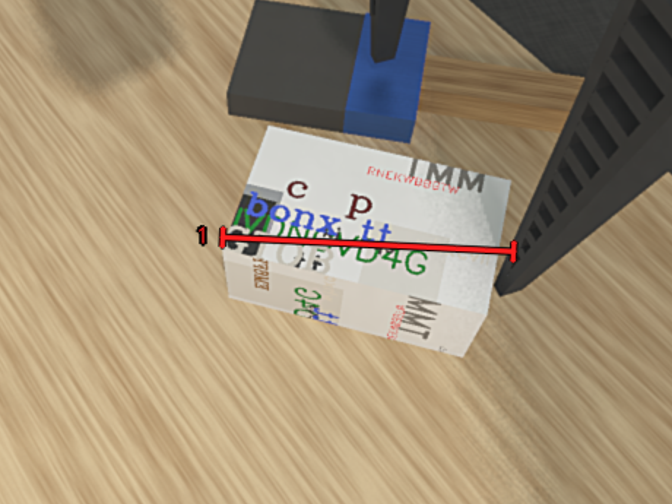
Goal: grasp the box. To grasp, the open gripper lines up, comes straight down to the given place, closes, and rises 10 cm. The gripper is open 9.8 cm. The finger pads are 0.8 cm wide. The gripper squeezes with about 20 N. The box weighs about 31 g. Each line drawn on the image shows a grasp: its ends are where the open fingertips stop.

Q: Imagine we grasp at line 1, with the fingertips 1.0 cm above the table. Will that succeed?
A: Yes
